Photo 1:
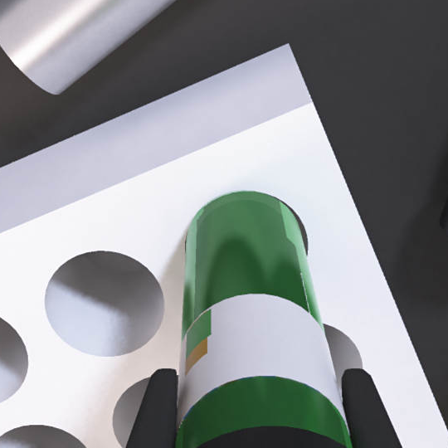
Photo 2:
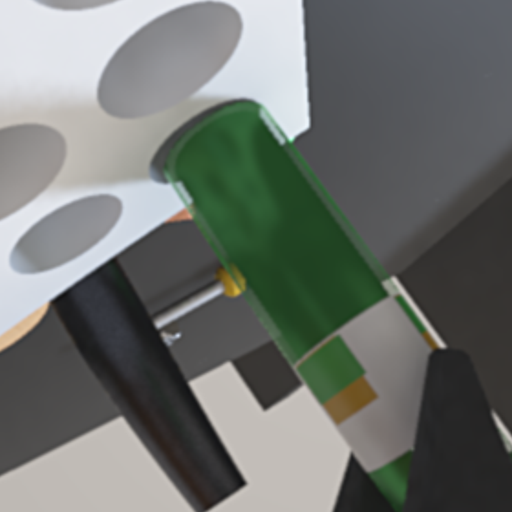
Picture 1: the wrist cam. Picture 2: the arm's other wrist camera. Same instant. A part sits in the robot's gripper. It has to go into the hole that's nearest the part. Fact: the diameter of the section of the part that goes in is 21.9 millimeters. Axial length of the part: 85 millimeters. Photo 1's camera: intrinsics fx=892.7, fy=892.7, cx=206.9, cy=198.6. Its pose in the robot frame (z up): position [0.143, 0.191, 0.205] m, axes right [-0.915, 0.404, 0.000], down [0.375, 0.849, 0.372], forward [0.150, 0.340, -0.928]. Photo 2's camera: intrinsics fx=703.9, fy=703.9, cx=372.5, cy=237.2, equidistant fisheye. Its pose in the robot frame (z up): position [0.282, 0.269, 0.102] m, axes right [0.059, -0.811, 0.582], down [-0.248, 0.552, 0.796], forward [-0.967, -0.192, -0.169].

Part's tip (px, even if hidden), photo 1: (243, 241)
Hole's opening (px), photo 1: (246, 248)
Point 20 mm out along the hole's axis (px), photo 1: (251, 298)
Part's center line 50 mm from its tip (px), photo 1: (257, 392)
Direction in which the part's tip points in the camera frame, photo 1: [0.00, -0.37, 0.93]
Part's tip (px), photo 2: (213, 138)
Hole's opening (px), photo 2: (205, 142)
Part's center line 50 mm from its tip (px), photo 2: (376, 370)
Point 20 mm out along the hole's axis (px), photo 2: (265, 231)
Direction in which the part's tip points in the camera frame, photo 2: [-0.58, -0.80, 0.17]
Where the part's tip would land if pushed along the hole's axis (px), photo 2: (213, 138)
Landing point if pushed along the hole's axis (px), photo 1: (243, 241)
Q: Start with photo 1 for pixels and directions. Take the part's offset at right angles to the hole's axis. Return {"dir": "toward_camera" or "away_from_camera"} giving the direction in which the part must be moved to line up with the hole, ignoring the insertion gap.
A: {"dir": "away_from_camera"}
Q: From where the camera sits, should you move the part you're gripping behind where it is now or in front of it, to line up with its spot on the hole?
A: Behind
